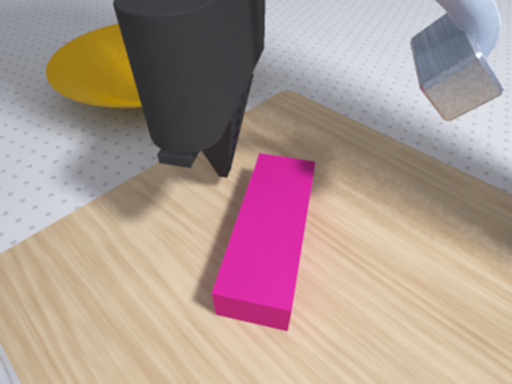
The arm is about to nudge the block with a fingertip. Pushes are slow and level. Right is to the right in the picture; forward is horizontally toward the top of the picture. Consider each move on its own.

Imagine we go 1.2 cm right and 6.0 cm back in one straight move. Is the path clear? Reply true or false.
false

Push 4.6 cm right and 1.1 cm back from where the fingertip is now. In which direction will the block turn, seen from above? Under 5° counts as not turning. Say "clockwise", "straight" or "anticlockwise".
clockwise

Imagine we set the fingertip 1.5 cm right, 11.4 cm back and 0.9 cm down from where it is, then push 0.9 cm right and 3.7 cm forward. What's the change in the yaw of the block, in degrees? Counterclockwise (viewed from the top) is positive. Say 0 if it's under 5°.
0

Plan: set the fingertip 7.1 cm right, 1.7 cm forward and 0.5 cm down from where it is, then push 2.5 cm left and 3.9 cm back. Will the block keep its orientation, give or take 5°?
Yes

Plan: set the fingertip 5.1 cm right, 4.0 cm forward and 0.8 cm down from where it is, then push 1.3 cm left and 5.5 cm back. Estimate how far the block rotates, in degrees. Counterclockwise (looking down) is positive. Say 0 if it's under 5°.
0
